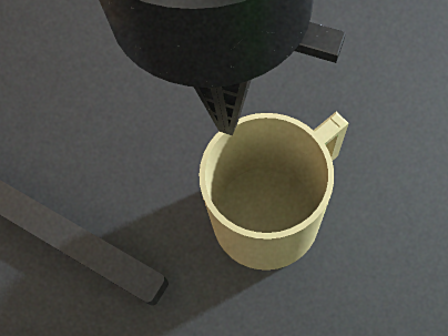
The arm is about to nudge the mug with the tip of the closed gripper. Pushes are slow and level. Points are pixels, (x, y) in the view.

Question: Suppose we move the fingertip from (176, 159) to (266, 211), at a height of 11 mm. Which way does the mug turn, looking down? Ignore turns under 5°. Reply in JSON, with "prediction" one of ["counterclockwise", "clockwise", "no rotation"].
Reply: {"prediction": "counterclockwise"}
